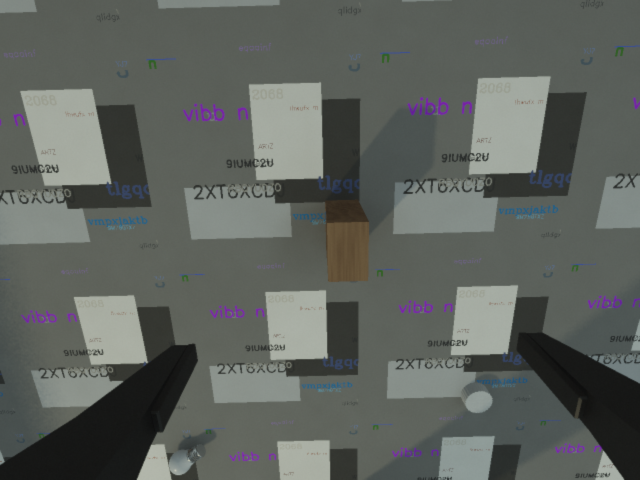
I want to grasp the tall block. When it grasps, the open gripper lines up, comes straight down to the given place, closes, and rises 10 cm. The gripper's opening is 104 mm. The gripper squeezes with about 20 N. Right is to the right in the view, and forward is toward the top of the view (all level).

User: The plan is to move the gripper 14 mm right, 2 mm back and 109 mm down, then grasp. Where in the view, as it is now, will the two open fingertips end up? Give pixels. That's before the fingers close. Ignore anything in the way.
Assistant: [276, 246] and [448, 240]

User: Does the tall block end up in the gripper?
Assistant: Yes
